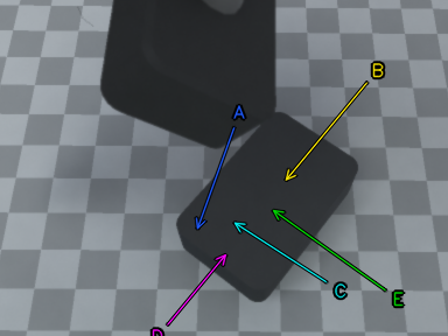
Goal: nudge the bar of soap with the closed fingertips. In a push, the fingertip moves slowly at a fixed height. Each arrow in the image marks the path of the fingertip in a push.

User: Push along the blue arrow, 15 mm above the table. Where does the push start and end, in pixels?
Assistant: From (234, 127) to (197, 228)

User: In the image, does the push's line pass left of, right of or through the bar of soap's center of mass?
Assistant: Left of it

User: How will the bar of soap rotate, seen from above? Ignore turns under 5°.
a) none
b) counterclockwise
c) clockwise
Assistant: b
